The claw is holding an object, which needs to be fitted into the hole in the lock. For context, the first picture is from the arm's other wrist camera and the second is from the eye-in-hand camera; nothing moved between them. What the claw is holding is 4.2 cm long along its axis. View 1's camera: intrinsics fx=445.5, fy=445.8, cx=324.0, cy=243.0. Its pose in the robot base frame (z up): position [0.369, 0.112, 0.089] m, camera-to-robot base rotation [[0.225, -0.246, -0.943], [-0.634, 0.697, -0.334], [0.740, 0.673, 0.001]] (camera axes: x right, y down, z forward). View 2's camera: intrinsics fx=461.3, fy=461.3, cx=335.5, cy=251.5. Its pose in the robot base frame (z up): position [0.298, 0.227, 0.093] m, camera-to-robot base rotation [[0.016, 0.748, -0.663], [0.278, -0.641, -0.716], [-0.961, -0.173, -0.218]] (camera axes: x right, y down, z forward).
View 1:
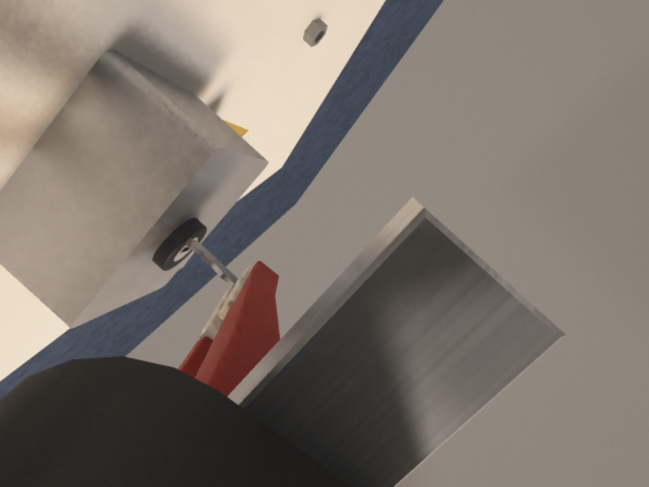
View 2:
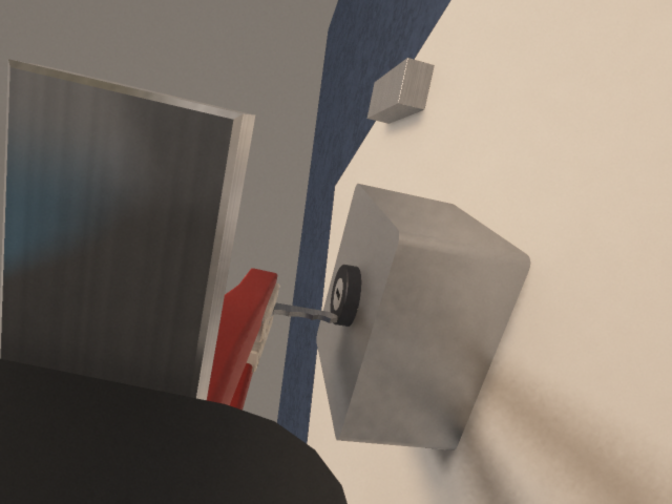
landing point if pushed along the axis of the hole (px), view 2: (337,319)
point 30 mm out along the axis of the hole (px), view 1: (242,301)
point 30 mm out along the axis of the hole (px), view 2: (260,281)
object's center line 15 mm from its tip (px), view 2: (297,312)
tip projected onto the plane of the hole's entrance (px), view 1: (187,239)
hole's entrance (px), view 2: (338,294)
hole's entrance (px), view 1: (185,249)
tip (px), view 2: (336,318)
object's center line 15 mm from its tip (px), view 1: (217,267)
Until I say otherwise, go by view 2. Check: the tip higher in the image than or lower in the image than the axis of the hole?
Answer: lower
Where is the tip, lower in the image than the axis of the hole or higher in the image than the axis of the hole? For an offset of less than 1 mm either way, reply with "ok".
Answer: lower
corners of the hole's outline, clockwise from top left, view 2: (337,287), (340,295), (338,301), (335,292)
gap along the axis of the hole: 0 mm
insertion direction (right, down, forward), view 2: [0.96, 0.17, 0.22]
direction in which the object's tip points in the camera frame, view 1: [-0.73, -0.68, -0.01]
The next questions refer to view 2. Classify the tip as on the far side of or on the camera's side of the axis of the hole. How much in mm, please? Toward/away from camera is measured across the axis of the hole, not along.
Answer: 5 mm to the camera's side
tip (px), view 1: (187,239)
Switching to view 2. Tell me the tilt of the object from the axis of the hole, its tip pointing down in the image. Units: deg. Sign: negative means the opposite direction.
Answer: 1
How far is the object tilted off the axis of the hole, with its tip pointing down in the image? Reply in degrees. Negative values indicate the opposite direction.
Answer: 1
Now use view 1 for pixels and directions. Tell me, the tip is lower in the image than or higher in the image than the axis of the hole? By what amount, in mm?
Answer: 3 mm higher
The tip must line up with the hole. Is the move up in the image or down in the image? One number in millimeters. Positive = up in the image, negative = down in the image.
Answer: -3
